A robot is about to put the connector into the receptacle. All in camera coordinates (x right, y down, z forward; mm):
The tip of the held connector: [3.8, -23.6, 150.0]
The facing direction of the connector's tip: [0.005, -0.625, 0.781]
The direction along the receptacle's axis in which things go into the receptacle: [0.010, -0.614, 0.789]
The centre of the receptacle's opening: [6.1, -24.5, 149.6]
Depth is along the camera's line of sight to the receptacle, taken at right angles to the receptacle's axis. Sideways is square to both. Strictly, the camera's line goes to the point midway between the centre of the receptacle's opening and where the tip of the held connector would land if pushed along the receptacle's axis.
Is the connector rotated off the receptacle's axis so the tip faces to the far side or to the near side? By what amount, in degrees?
near side, 1°

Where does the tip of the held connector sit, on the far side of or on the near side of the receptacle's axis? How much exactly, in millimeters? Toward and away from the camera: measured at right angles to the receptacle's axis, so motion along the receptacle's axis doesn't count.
far side, 0.8 mm

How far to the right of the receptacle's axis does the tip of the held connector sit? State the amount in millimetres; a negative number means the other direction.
-2.3

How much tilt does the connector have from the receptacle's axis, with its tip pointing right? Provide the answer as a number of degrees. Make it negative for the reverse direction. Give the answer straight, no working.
0
